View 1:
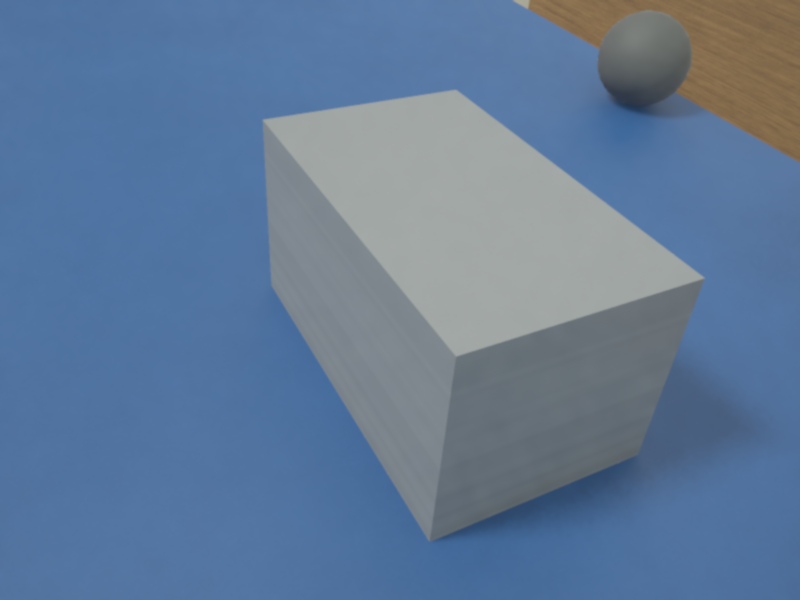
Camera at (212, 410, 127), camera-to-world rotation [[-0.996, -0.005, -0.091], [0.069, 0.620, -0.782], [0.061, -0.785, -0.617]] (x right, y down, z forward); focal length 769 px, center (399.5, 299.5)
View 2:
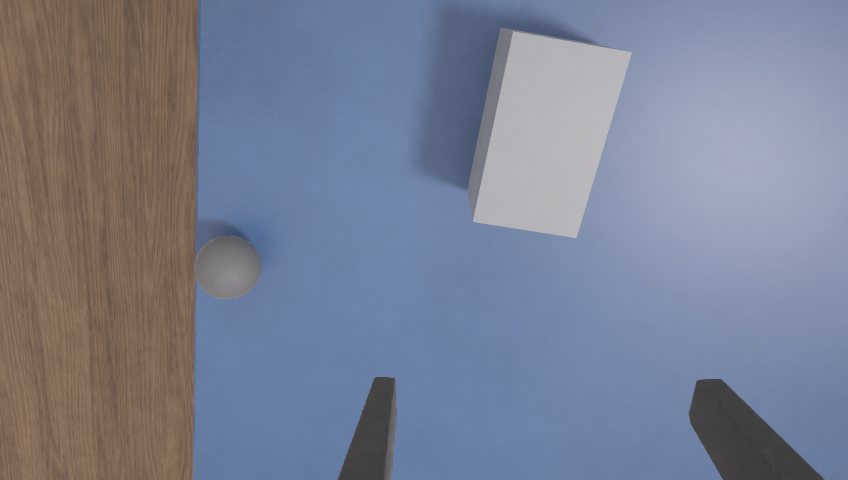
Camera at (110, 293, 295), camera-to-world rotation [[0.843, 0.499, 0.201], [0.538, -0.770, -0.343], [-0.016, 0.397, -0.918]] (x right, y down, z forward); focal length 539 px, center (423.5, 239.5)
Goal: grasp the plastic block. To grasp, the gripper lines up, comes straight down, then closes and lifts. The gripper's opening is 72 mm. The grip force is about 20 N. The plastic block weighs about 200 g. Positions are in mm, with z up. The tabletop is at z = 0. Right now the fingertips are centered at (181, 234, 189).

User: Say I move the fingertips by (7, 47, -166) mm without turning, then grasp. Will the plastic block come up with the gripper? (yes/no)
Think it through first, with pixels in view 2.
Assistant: Open fingertips: (478, 118) and (623, 118)
Their height above the table: 23 mm
Way in: clear.
The fingers overlap it by 25 mm from their tips.
Width at the pads: 54 mm
Once gripped, the pads press on it about 10° from head-on.
Weight: about 200 g
Center of mass: (537, 131), 6 mm horizontally from the middle of where it's gripped
The pads can hold that.
Answer: yes

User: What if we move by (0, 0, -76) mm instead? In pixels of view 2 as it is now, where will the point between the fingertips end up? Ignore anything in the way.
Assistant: (505, 261)

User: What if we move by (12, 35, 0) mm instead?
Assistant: (680, 314)

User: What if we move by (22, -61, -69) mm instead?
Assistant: (462, 407)

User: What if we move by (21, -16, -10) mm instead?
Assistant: (560, 444)

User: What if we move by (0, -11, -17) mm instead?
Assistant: (507, 384)

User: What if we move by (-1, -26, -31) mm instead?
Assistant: (472, 384)

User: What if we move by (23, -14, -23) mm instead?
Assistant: (560, 412)
